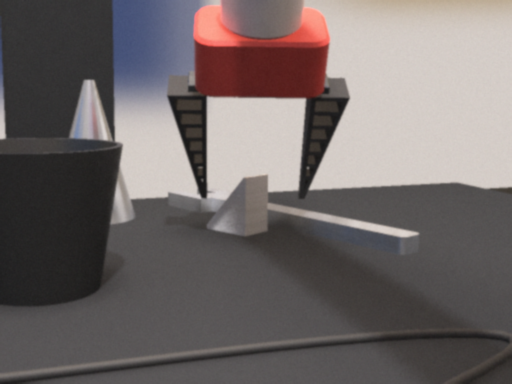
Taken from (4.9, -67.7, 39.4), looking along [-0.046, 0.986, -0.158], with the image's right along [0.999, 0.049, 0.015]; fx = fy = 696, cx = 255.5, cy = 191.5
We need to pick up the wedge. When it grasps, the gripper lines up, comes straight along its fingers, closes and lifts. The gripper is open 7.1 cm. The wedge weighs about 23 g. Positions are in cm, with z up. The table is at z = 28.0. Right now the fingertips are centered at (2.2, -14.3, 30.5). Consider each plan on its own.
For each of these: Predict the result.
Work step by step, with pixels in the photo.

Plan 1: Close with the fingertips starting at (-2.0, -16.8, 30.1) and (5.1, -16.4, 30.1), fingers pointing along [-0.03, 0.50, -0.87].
Open fingertips: (195, 205) and (290, 206)
Their height above the table: 2.1 cm
Way in: clear.
The fingers overlap it by 1.7 cm from their tips.
They meet a corner or a slope.
That's too steep for friction to hold.
Answer: It slips out as the fingers close.

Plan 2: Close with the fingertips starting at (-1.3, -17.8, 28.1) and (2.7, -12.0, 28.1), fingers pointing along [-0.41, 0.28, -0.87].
Open fingertips: (202, 235) and (260, 220)
Their height above the table: 0.1 cm
Way in: a finger hits the wrench at (271, 208).
Answer: A finger hits the wrench on the way in.

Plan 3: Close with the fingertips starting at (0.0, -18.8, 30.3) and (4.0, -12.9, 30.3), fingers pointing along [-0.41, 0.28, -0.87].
Open fingertips: (219, 209) and (276, 196)
Their height above the table: 2.3 cm
Way in: clear.
The fingers overlap it by 1.9 cm from their tips.
Width at the pads: 2.6 cm
Once gripped, the pads press on it head-on.
Weight: about 23 g
Center of mass: (242, 211)
The pads can hold that.
Answer: It's held firmly, and lifts cleanly.

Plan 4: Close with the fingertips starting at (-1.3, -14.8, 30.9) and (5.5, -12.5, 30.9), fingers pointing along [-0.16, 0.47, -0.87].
Open fingertips: (208, 190) and (295, 188)
Their height above the table: 2.9 cm
Way in: clear.
Between the pads: nothing. They close 0.3 cm to the side of it.
Answer: The fingers miss it, and close on air.
